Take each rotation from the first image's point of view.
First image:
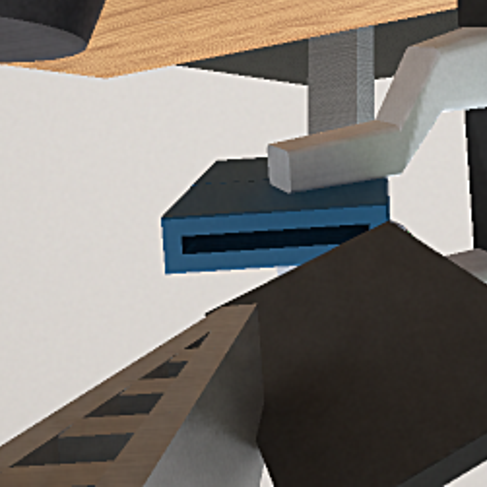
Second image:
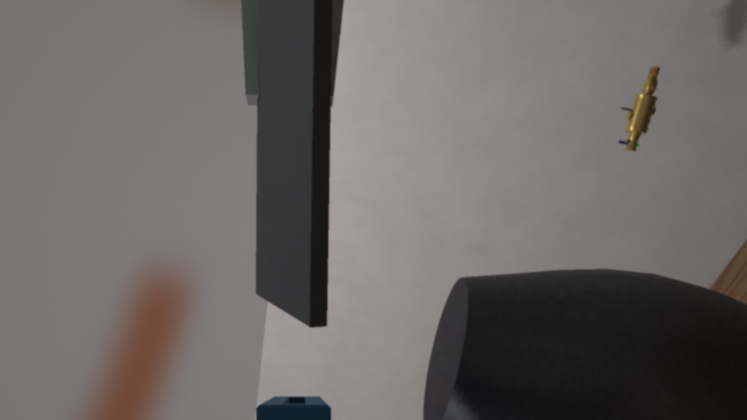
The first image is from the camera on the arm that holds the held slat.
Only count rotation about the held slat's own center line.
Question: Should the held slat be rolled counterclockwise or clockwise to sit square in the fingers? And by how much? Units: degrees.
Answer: Clockwise, 18.7°
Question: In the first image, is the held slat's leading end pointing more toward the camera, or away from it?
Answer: Away
